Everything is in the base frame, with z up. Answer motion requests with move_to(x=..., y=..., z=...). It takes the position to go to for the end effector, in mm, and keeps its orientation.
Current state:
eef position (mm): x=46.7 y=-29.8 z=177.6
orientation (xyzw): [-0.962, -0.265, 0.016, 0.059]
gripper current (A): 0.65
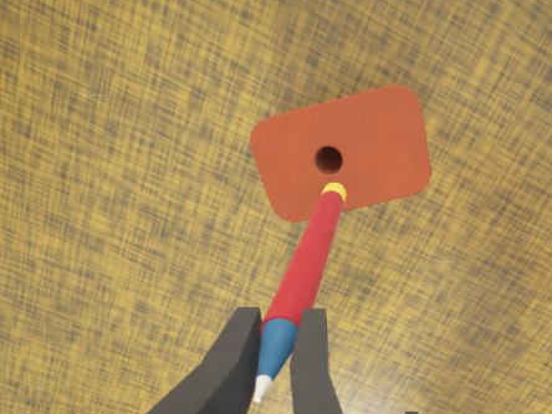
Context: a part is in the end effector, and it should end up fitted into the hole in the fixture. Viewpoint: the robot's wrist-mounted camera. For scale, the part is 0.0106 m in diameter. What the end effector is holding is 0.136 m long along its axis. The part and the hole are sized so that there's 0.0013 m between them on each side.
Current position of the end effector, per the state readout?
x=46.7 y=-29.8 z=177.6
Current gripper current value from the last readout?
0.65 A
